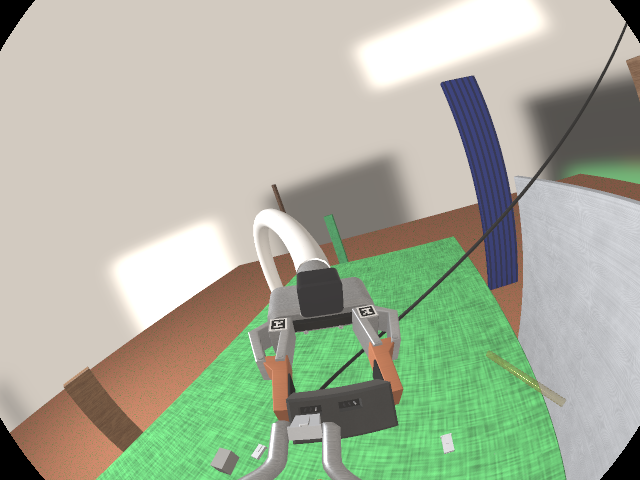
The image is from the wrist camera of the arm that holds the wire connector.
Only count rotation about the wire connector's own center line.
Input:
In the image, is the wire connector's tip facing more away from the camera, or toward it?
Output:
away
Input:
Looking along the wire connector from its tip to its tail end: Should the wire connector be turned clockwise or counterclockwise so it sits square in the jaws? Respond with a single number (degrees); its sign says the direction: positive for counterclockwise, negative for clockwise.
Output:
7
